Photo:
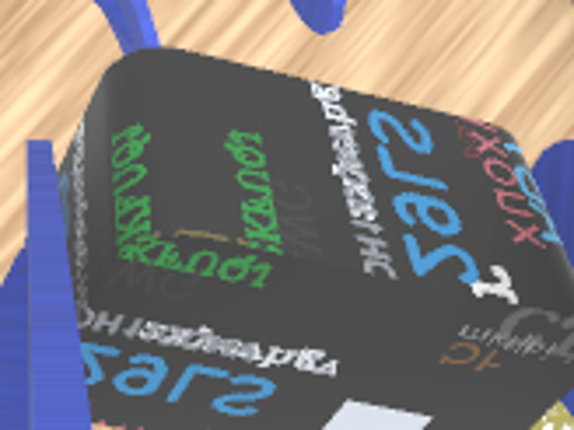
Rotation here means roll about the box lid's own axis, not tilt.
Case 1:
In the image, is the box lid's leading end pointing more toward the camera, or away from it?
away
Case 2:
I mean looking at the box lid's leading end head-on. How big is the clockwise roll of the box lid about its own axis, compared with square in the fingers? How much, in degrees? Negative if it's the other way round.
-16.2
